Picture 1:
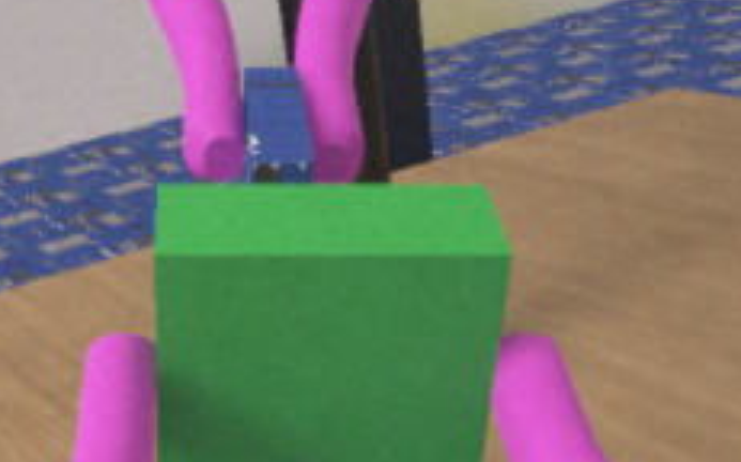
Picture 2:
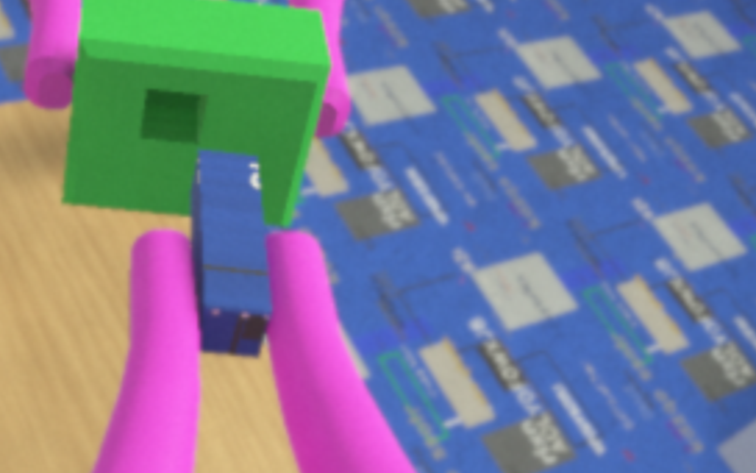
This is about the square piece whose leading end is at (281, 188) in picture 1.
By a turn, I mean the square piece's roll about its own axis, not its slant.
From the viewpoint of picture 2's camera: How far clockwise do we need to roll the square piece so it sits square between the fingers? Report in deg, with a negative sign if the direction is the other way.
-5.9
